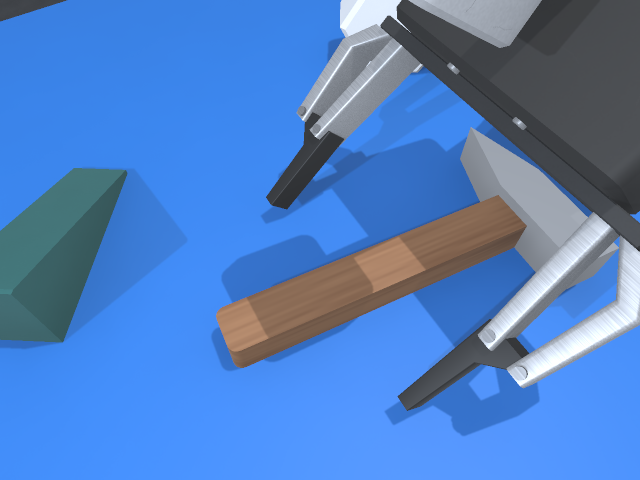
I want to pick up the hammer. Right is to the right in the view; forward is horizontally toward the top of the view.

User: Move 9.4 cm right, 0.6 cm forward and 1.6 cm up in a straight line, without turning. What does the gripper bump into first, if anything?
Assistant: Nothing
